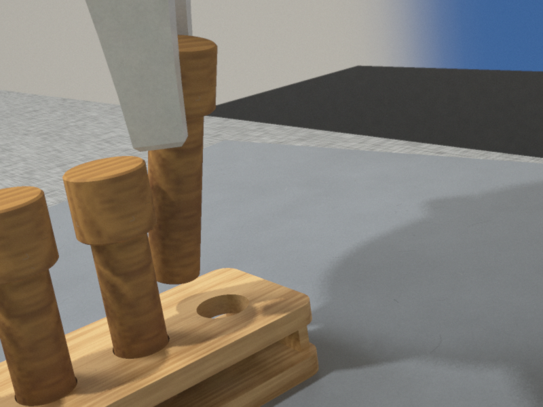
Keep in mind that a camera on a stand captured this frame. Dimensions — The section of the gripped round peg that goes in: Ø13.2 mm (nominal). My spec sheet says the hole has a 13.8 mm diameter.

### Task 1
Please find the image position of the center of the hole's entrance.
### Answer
(222, 305)
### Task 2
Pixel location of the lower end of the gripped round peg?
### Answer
(174, 271)
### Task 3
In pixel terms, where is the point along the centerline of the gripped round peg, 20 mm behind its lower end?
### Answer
(175, 200)
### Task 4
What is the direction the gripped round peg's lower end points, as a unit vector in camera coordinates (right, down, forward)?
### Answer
[-0.06, 0.92, 0.40]
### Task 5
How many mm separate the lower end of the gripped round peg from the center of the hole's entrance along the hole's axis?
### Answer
11 mm
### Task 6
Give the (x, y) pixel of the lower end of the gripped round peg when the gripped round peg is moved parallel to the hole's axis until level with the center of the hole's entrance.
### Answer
(181, 309)
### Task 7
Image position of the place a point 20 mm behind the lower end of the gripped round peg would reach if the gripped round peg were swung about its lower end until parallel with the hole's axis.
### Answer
(160, 198)
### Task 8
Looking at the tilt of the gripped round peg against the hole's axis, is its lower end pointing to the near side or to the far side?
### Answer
far side
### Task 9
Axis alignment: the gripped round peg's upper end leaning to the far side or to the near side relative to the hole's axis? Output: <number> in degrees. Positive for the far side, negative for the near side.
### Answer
-7
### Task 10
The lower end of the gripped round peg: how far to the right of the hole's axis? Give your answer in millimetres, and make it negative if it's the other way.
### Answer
-11
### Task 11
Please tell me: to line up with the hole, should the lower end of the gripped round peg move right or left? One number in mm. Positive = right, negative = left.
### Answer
11
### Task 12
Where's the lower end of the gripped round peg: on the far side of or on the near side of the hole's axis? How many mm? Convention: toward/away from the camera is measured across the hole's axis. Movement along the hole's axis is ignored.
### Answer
2 mm to the far side
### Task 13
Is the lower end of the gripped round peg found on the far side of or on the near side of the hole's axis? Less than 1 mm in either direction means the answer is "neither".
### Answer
far side
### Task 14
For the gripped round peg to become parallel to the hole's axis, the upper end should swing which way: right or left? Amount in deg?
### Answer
10° left
